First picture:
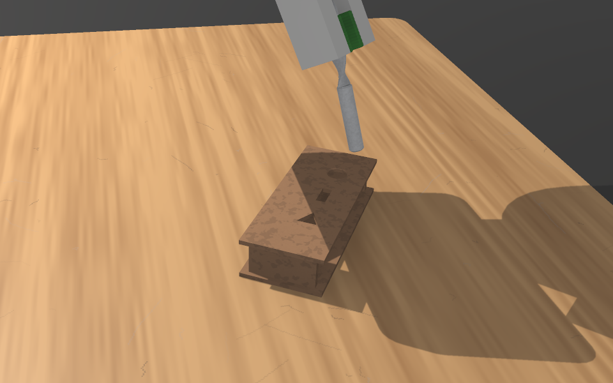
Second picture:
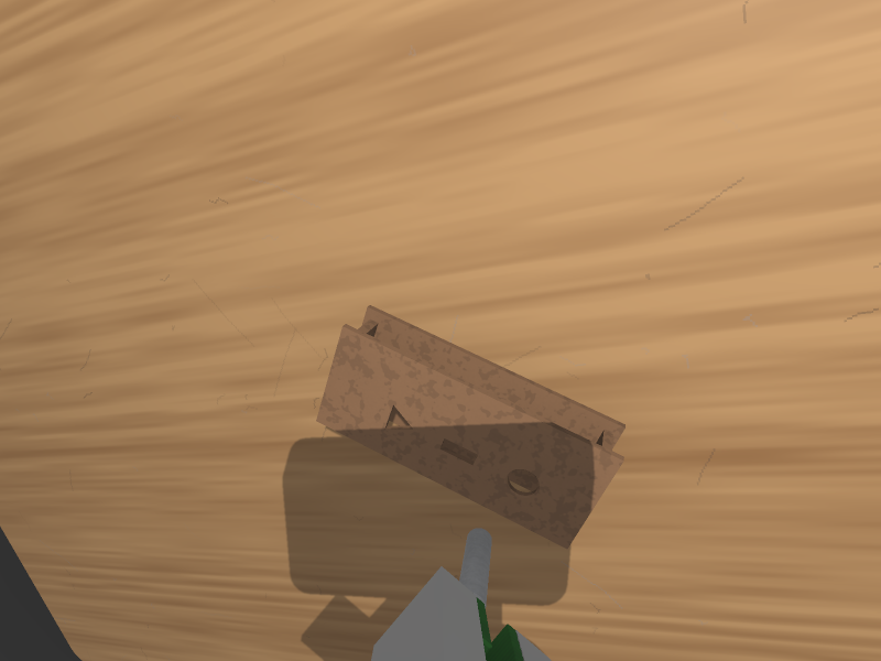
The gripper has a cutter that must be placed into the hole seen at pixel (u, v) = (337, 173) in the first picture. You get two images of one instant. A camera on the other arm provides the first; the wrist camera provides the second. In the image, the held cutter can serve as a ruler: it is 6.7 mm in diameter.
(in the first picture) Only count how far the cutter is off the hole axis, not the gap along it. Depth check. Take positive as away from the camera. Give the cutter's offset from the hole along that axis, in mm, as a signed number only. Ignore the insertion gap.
-7.3

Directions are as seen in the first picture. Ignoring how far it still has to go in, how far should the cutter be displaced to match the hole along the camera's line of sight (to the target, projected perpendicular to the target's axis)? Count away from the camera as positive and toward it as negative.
+7.3 mm

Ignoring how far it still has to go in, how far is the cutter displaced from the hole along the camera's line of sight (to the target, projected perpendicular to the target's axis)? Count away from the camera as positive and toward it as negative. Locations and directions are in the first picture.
-7.3 mm

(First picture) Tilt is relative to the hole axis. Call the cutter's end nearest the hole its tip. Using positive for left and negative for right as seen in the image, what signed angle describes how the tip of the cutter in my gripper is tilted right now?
-15.3°

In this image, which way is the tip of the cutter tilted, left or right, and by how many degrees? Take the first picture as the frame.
Right, 15.3 degrees

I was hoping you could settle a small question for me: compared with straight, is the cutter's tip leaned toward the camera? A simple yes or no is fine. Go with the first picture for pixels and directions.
Yes

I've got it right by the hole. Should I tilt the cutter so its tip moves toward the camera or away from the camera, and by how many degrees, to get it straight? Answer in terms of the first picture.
Tip away from the camera, 8.6°

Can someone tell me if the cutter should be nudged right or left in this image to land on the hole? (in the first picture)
It should be nudged left.

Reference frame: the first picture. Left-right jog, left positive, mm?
8.0 mm

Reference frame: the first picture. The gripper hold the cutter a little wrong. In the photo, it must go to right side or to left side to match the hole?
Left side
